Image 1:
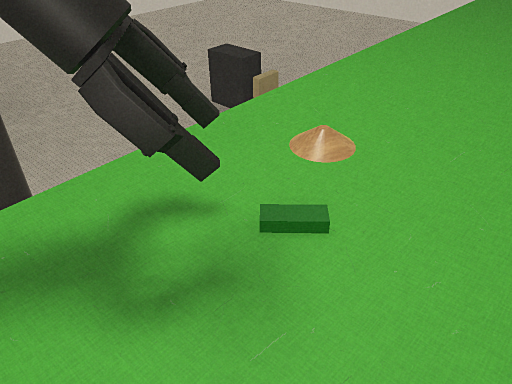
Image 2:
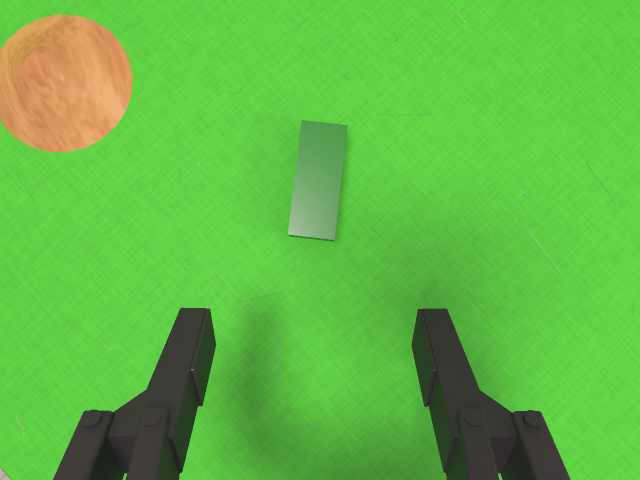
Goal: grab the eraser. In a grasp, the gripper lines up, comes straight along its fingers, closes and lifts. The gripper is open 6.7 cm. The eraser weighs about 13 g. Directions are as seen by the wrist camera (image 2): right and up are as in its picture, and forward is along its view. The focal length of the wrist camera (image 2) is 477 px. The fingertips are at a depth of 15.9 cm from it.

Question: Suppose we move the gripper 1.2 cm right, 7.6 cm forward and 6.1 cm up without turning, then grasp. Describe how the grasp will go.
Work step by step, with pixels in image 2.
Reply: Open fingertips: (271, 173) and (407, 174)
Their height above the table: 0.9 cm
Way in: clear.
The fingers overlap it by 1.1 cm from their tips.
Width at the pads: 2.3 cm
Once gripped, the pads press on it head-on.
Weight: about 13 g
Center of mass: (317, 181)
The pads can hold that.
Answer: It's held firmly, and lifts cleanly.

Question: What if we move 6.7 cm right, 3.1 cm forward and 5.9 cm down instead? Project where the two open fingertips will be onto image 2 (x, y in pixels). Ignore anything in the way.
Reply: (399, 460) and (566, 460)

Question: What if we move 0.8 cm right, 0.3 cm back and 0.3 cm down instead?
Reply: (235, 338) and (440, 339)
